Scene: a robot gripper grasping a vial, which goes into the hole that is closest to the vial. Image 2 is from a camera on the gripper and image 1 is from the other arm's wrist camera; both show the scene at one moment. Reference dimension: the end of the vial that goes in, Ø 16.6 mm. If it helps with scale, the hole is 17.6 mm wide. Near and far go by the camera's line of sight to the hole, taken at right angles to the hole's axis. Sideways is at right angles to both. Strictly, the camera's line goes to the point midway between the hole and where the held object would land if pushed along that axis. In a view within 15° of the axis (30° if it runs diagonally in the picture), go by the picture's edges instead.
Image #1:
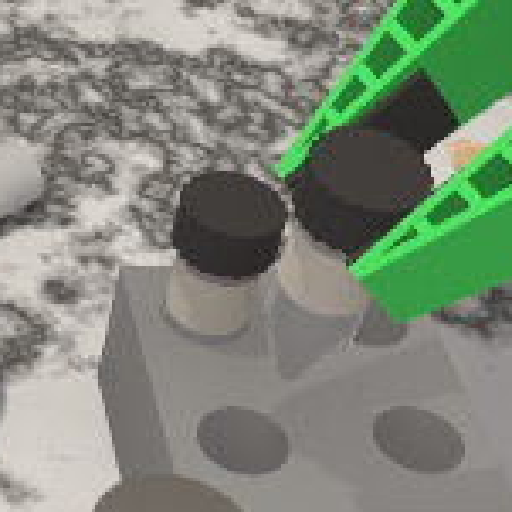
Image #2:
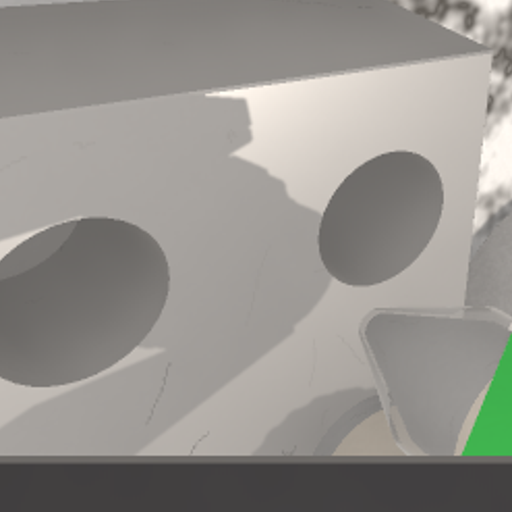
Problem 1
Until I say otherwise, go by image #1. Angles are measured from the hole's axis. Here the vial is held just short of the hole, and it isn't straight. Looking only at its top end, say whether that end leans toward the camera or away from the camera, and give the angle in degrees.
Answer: Toward the camera, 5°
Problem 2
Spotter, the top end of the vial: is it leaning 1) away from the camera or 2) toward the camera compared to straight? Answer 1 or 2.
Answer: 2
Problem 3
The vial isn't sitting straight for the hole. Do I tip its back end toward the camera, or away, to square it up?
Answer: Away
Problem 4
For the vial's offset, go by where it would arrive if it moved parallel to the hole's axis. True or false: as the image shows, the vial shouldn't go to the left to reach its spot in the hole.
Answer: False
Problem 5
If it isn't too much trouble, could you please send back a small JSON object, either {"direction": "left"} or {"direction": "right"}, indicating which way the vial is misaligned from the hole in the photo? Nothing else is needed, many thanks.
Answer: {"direction": "right"}
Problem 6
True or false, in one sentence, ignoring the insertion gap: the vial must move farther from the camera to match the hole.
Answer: False, it must not move farther from the camera.
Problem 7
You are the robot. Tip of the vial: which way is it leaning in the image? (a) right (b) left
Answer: b
